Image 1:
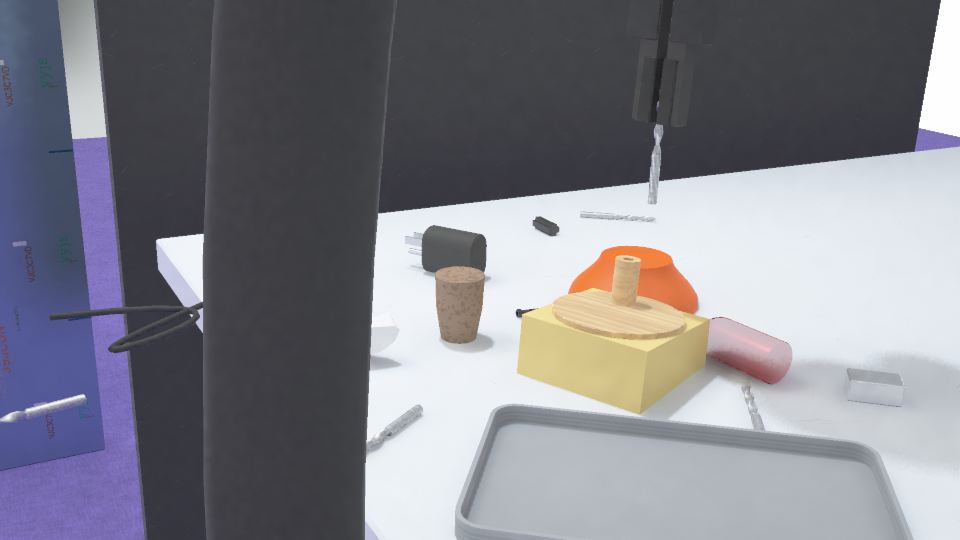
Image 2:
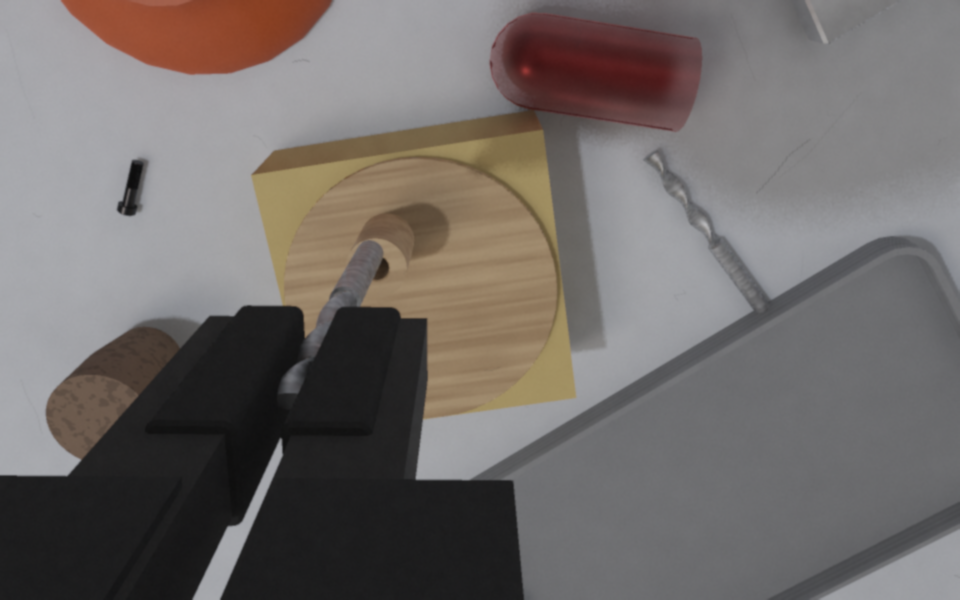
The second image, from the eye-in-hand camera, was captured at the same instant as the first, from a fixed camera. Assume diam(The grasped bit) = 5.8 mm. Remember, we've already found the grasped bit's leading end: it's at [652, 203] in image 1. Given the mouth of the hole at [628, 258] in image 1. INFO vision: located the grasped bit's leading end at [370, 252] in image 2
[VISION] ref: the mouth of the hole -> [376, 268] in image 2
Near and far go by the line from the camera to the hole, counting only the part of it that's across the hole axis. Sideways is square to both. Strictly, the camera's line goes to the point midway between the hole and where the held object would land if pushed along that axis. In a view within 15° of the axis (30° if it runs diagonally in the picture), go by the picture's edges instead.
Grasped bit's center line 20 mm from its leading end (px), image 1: [654, 172]
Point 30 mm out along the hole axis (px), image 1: [633, 212]
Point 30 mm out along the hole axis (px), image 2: [361, 305]
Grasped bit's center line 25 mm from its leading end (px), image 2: [351, 289]
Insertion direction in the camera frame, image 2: [-0.01, -0.33, 0.94]
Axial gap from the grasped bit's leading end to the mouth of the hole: 35.1 mm
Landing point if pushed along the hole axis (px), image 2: [386, 215]
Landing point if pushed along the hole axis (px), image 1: [645, 257]
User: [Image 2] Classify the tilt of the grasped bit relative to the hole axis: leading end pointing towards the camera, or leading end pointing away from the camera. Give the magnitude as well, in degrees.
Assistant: 1 deg towards
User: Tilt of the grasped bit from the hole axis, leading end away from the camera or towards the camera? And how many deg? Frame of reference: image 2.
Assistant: 1 deg towards
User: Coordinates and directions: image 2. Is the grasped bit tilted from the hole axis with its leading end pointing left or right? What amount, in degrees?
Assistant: 1 deg right
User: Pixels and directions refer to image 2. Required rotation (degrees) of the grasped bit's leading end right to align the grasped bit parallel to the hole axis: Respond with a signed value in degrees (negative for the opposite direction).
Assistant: -1
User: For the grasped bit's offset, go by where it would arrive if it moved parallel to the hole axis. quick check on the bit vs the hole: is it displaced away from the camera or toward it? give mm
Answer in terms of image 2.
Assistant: toward the camera, 14.1 mm
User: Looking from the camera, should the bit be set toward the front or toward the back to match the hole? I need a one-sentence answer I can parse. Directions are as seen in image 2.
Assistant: It should be set toward the back.
